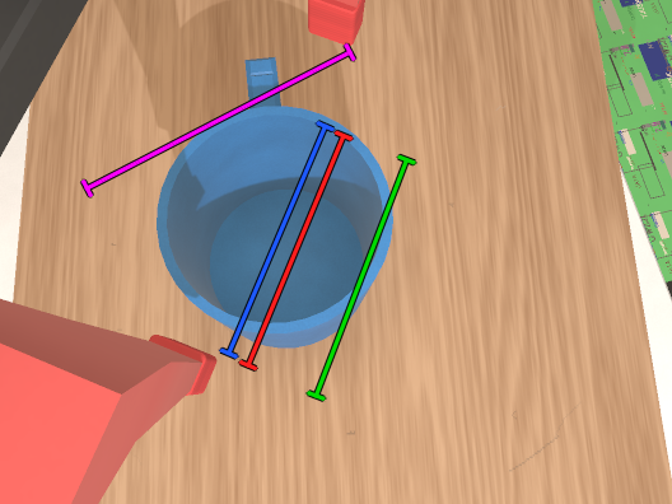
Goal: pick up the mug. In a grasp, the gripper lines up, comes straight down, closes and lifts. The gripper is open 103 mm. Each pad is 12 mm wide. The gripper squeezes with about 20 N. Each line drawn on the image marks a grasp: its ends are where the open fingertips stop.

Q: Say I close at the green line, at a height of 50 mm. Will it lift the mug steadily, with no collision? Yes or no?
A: No
